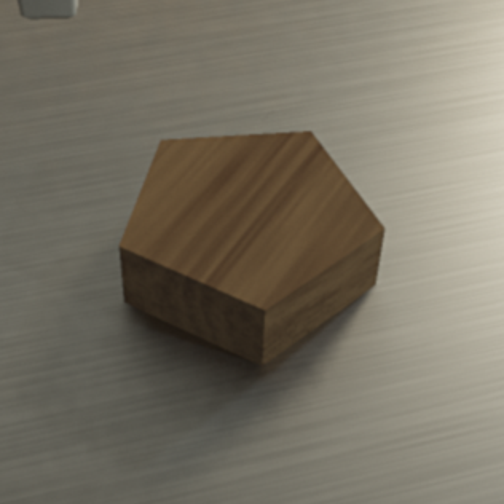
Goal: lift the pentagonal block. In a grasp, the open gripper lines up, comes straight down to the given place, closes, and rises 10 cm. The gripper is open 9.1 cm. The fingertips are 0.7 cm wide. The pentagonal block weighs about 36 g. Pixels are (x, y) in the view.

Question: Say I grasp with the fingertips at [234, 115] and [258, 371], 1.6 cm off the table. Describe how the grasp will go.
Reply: It's held firmly, and lifts cleanly.
